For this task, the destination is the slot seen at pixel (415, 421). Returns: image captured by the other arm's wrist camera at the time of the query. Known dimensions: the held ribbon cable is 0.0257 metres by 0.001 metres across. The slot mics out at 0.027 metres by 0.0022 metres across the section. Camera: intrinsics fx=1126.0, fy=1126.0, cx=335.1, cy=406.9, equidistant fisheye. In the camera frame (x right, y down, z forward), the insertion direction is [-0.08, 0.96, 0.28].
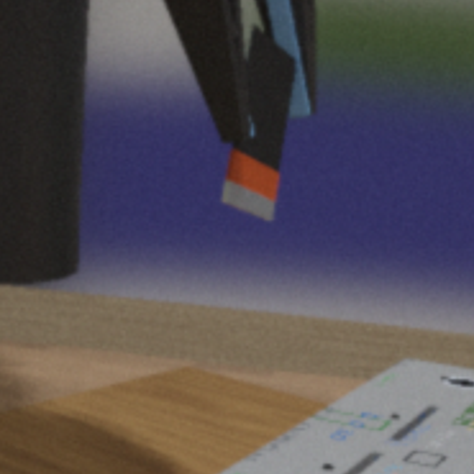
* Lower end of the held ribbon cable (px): (248, 211)
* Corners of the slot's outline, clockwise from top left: (387, 438), (430, 404), (440, 406), (398, 440)
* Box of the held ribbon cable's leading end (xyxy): [222, 201, 271, 220]
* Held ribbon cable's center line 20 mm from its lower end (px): (264, 113)
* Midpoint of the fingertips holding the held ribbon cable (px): (273, 127)
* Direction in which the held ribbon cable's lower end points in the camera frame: [-0.16, 0.99, 0.06]
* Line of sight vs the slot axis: 73 degrees
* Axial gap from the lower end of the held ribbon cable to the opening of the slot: 37.3 mm
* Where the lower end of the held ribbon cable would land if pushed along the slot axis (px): (237, 392)
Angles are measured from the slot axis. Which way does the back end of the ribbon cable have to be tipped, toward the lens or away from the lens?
Toward the lens
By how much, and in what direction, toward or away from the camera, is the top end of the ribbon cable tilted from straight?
13° away from the camera
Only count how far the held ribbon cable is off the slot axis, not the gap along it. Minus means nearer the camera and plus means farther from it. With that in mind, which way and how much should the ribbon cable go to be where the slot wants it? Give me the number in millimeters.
-10.3 mm
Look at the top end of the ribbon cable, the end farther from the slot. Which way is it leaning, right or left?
Right
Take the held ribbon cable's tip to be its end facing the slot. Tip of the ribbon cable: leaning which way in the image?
Left
